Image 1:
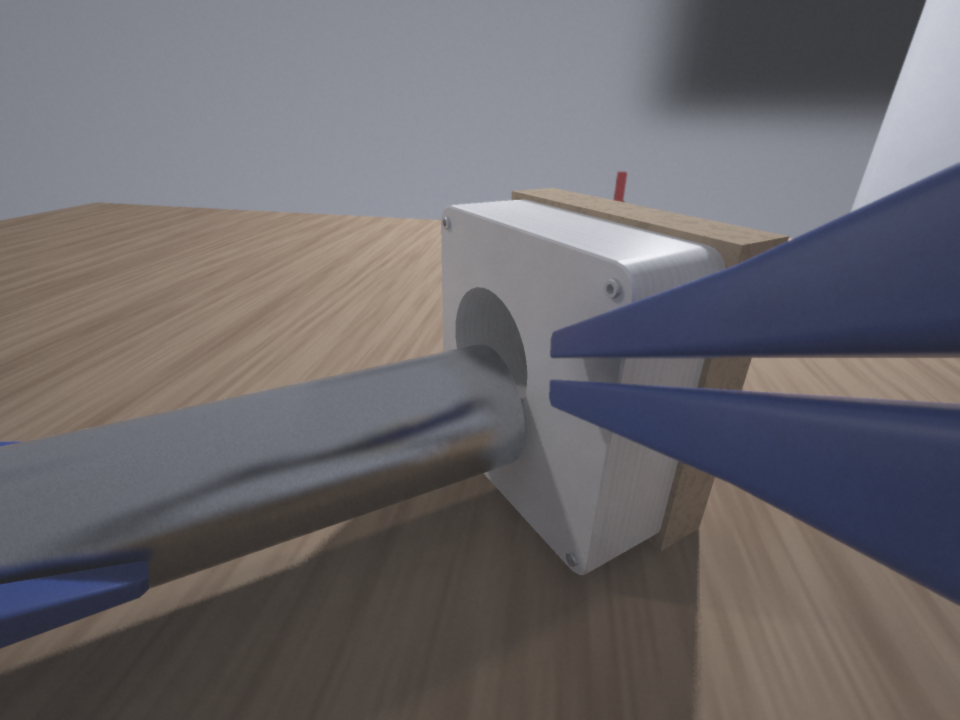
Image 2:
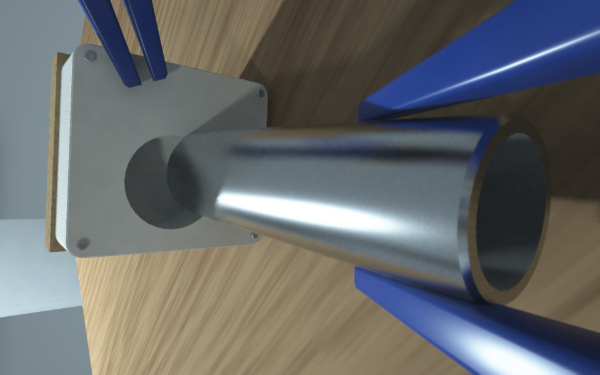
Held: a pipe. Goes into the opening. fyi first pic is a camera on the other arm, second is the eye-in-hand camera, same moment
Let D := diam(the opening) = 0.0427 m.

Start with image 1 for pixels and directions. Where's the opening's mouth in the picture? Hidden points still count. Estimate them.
[487, 354]
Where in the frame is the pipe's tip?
[491, 404]
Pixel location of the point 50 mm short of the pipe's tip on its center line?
[335, 447]
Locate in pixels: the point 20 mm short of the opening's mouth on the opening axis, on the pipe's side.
[430, 368]
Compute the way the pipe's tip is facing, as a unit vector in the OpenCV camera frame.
[0.88, -0.20, 0.43]
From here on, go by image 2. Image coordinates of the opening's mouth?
[174, 182]
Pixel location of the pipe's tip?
[208, 173]
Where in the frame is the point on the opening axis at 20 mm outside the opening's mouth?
[192, 183]
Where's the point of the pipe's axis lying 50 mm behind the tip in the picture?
[266, 180]
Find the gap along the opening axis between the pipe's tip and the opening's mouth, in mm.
1.2 mm
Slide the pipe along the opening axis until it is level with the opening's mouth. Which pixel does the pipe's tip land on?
[206, 173]
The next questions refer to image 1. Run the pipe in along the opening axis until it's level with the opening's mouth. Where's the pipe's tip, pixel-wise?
[494, 403]
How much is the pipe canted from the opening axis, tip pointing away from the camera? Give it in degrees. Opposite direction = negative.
-2
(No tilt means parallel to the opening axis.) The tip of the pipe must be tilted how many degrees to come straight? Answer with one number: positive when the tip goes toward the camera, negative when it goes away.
-2°
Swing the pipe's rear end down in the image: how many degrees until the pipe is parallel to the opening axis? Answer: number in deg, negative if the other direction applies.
2
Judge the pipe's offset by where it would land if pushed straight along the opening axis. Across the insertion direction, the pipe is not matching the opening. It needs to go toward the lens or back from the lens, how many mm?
Toward the lens, 4.7 mm.
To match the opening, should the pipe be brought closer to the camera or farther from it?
Closer
